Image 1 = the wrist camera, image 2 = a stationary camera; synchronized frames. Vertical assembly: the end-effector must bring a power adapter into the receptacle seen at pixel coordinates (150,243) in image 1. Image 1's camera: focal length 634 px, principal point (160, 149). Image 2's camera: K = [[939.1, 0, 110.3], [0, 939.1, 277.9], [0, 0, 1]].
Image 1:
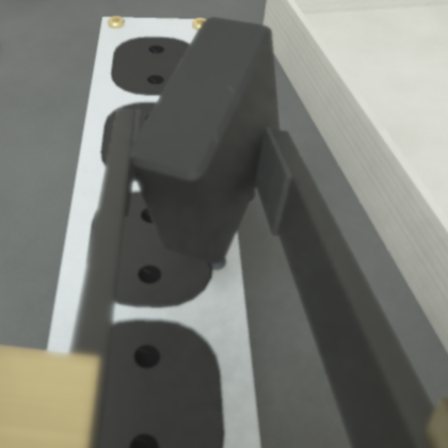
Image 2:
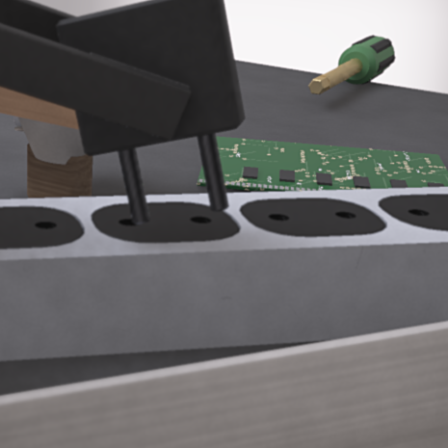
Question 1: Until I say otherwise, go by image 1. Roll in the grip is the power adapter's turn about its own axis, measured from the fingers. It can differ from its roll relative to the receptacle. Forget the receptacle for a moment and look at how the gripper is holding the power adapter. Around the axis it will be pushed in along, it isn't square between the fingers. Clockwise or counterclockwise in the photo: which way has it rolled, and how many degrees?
clockwise, 20.8 degrees

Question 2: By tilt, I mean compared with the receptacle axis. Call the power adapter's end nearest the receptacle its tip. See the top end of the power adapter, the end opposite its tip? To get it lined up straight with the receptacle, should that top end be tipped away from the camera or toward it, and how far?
Away from the camera, 13.2 degrees.

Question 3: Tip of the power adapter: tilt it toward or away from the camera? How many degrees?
Toward, 13.2°

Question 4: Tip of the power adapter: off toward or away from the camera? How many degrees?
Away, 13.2°

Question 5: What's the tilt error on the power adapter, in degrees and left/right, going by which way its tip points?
11.2° right

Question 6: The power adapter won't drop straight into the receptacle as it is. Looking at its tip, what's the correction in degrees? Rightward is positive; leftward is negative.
-11.2°

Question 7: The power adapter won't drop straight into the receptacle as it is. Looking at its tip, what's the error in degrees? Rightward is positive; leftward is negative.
+11.2°

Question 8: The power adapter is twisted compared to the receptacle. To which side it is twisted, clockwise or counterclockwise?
Clockwise

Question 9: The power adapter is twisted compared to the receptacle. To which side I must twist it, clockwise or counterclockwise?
Counterclockwise

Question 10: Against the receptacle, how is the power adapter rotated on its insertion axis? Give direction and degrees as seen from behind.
Clockwise 25.6°

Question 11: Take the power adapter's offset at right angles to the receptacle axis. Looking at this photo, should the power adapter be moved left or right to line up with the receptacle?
It should be moved left.
